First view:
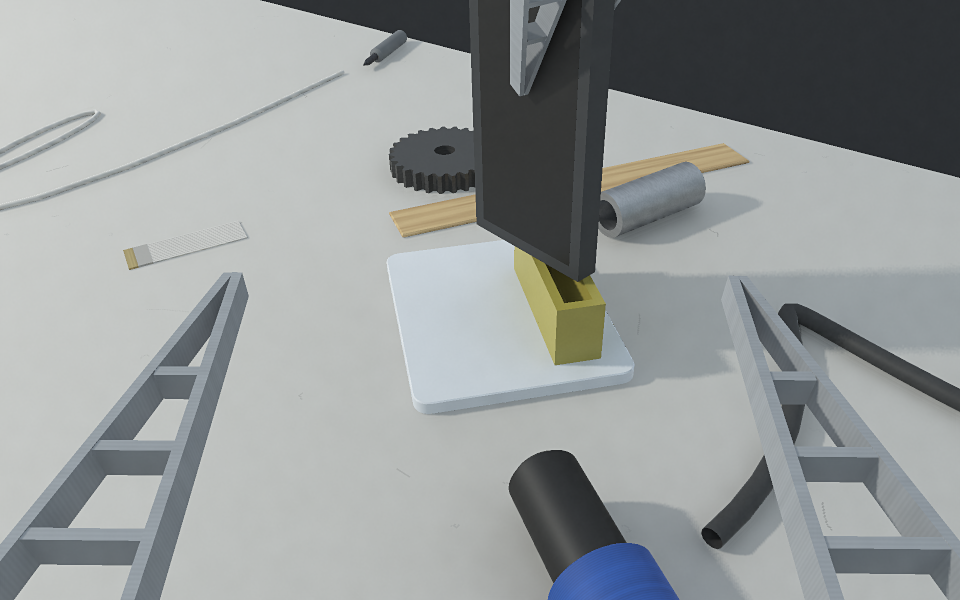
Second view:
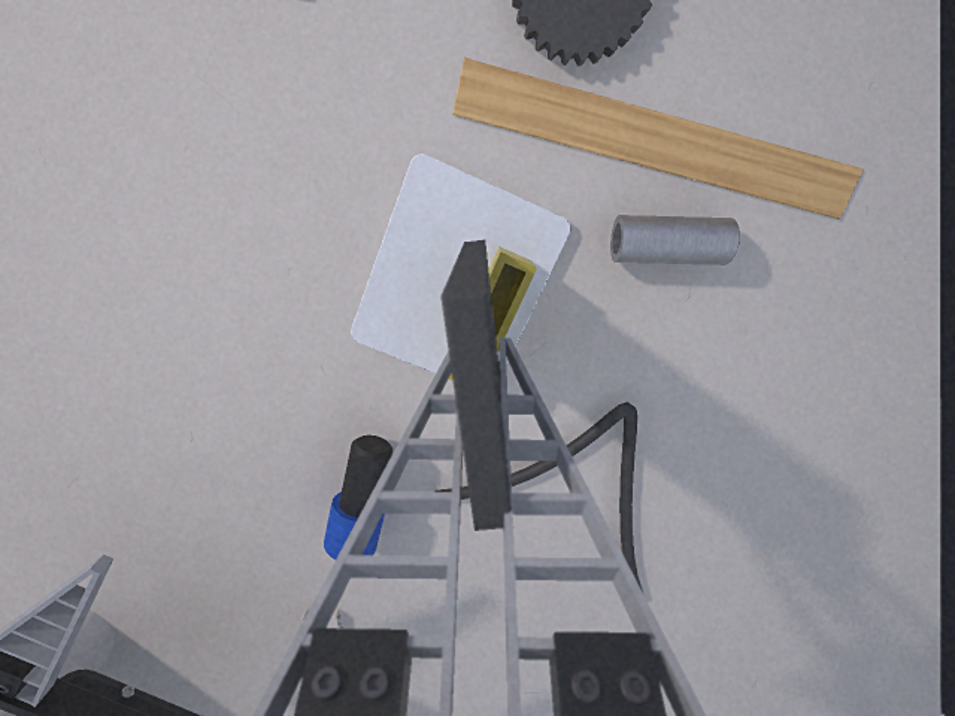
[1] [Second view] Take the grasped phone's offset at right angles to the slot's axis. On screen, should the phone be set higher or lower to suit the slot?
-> lower
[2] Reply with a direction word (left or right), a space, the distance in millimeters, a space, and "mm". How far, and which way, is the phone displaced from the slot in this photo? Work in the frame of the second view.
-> left 3.3 mm
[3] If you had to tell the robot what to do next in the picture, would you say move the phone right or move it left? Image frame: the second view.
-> I'd say move it right.
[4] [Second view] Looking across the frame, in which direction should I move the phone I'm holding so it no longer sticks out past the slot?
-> To the right.
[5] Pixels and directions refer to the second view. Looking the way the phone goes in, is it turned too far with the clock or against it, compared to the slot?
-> Against it
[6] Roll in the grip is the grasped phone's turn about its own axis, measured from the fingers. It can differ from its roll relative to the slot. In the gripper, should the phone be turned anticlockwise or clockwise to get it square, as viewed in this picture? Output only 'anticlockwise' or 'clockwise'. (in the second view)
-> clockwise
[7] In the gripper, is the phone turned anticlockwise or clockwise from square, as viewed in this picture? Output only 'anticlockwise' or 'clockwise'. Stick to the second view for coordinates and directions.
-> anticlockwise
